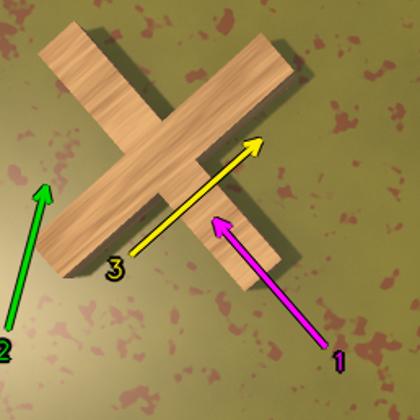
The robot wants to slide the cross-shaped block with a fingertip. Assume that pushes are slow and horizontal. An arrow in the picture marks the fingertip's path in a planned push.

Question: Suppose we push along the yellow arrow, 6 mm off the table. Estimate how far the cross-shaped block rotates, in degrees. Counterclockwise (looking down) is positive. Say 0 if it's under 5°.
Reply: 40
